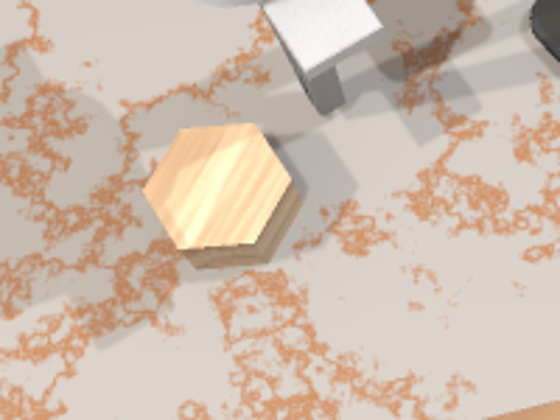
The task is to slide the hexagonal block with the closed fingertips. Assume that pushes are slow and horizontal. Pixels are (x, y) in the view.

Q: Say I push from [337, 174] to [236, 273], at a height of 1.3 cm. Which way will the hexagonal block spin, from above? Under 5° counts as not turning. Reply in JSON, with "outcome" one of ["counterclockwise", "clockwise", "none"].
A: {"outcome": "clockwise"}
